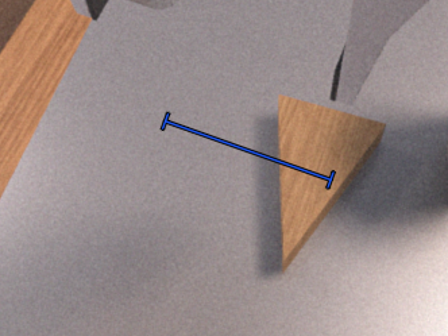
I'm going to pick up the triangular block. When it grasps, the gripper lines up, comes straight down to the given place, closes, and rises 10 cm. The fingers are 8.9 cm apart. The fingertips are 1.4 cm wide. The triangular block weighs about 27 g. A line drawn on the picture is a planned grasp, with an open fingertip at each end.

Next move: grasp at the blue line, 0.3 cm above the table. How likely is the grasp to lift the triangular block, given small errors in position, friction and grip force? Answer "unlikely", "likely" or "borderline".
unlikely
